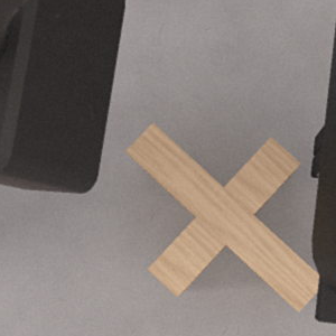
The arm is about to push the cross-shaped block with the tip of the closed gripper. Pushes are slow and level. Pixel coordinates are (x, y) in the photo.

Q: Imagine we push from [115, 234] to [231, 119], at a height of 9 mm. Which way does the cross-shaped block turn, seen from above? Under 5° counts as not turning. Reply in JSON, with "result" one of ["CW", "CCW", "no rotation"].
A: {"result": "CW"}
